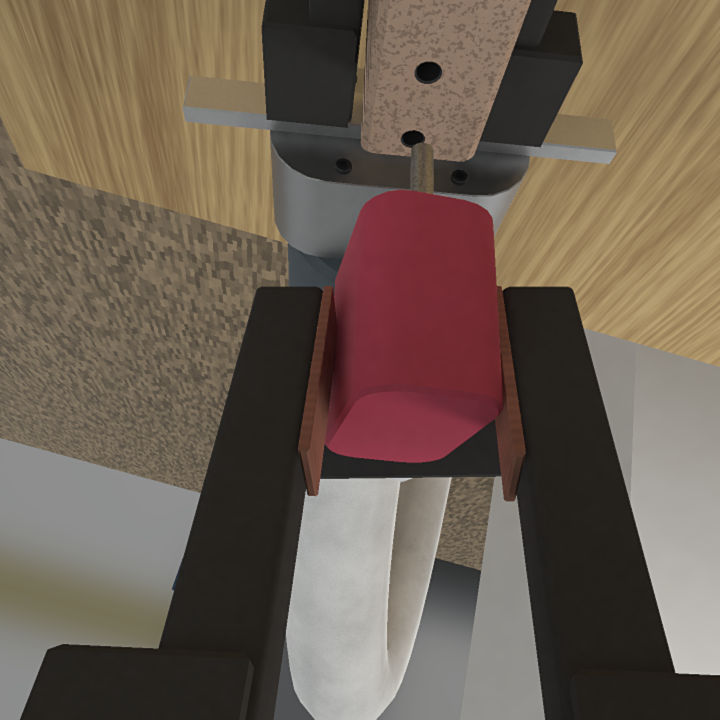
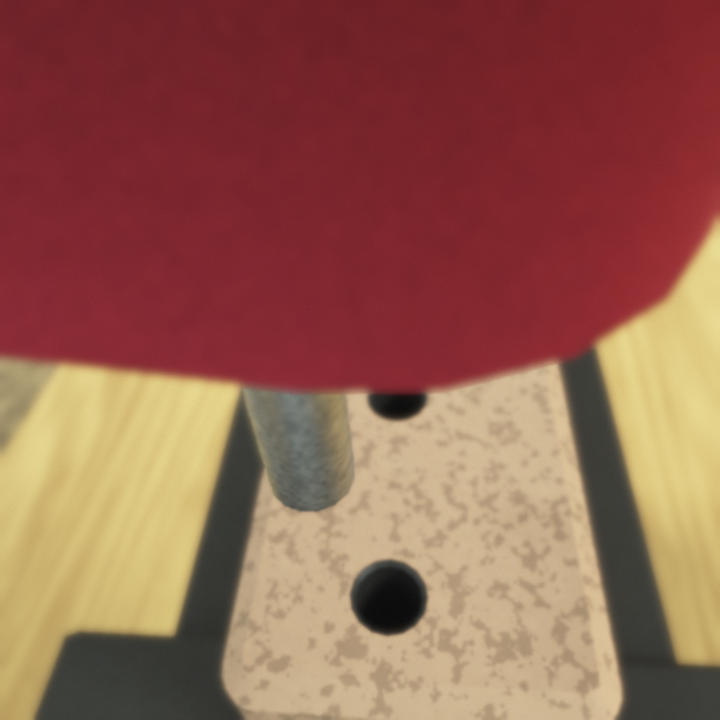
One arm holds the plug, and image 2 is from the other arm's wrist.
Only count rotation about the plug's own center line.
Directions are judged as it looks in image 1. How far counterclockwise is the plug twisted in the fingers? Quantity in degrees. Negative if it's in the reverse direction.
-16
